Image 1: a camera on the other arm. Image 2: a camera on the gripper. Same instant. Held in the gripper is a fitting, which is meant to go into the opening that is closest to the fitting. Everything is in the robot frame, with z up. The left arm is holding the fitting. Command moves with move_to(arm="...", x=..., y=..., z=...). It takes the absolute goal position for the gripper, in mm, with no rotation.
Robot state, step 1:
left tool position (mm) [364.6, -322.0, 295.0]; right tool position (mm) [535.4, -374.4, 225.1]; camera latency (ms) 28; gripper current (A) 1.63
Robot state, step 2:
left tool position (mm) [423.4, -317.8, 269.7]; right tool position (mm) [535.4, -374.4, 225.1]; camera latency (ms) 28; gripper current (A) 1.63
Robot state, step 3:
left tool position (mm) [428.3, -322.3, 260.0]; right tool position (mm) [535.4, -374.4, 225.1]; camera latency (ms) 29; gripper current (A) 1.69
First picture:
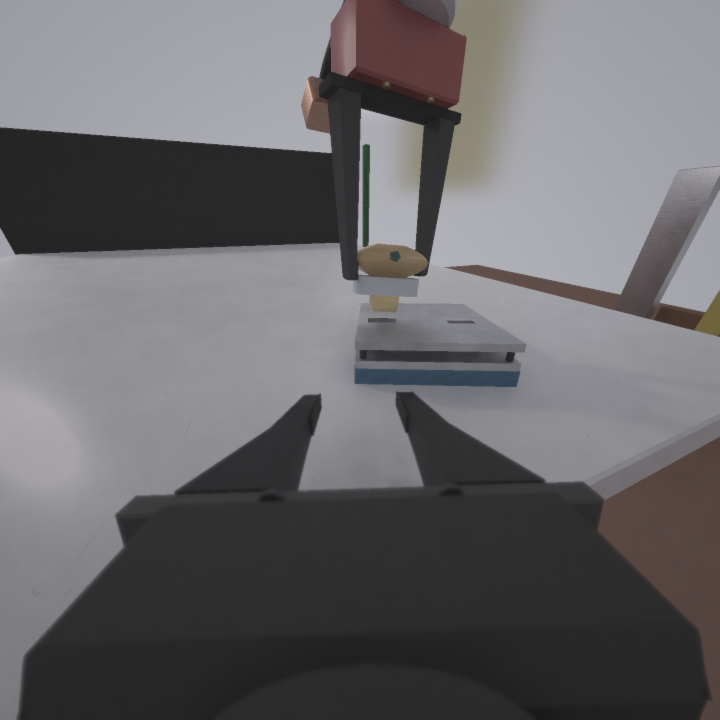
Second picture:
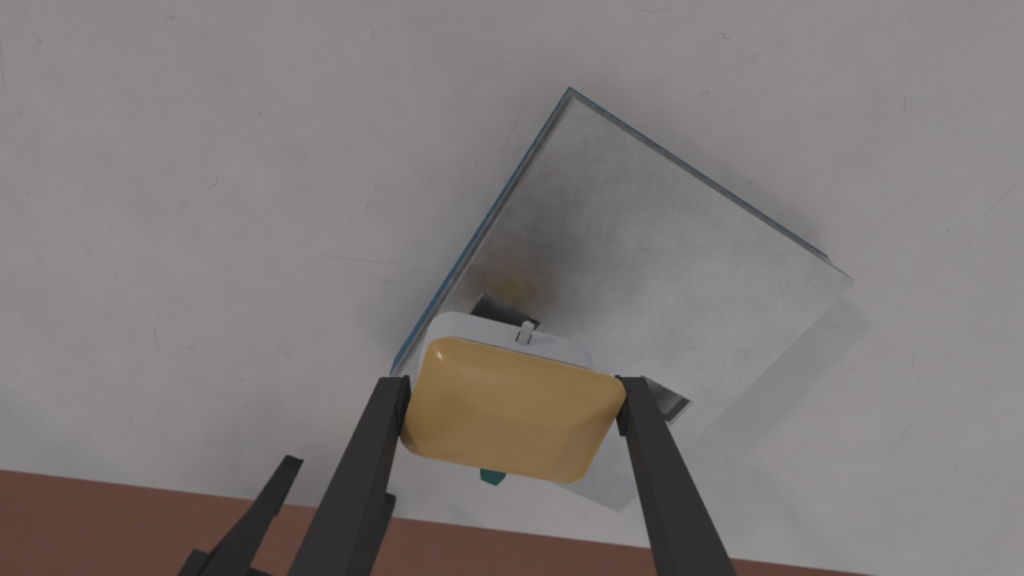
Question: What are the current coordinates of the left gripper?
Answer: [428.3, -322.3, 260.0]
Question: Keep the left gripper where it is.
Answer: move_to(arm="left", x=428.3, y=-322.3, z=260.0)
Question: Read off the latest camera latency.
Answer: 29 ms
